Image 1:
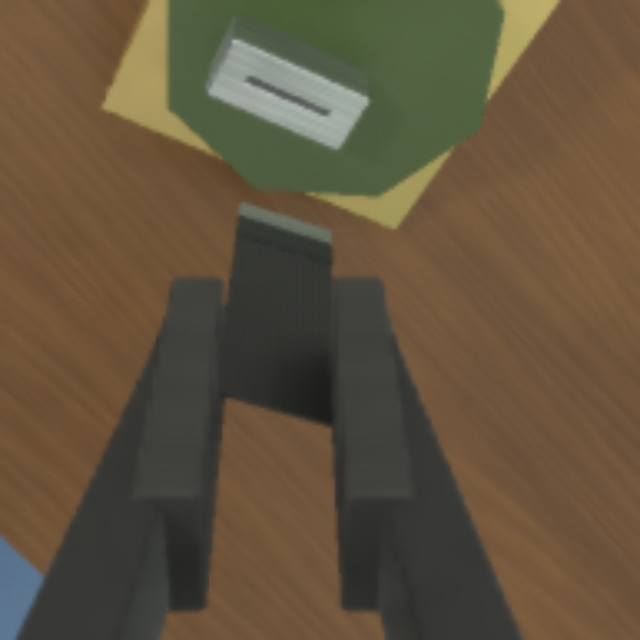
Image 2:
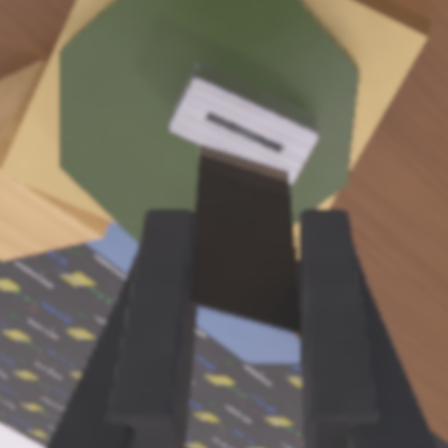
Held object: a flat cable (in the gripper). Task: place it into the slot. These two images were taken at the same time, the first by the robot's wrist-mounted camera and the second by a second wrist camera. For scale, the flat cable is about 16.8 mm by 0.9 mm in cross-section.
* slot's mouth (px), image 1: (288, 97)
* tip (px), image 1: (285, 218)
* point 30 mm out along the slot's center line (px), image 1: (285, 188)
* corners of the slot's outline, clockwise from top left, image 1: (249, 76), (330, 112), (326, 118), (245, 83)
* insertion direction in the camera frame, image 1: [0.01, -0.58, 0.82]
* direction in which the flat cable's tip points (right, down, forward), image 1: [0.03, -0.51, 0.86]
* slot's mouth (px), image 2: (244, 132)
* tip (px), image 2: (244, 159)
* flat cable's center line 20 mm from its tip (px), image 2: (245, 217)
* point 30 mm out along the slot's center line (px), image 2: (244, 192)
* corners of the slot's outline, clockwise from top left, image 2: (209, 112), (283, 146), (280, 152), (205, 118)
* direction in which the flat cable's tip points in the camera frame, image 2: [-0.03, -0.42, 0.91]
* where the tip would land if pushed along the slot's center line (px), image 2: (244, 104)
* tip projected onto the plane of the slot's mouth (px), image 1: (288, 125)

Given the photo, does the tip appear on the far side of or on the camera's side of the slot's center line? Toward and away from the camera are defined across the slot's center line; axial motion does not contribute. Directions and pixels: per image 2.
camera's side

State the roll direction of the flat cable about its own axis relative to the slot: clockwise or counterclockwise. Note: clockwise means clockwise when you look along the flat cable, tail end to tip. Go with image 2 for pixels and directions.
counterclockwise

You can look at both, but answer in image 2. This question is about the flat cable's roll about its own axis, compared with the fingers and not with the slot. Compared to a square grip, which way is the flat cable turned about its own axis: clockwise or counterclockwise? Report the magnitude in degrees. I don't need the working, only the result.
20.2° clockwise

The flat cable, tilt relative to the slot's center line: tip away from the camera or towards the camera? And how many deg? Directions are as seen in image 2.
4.9° towards

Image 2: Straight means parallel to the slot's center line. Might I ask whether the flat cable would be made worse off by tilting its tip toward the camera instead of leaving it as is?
Yes
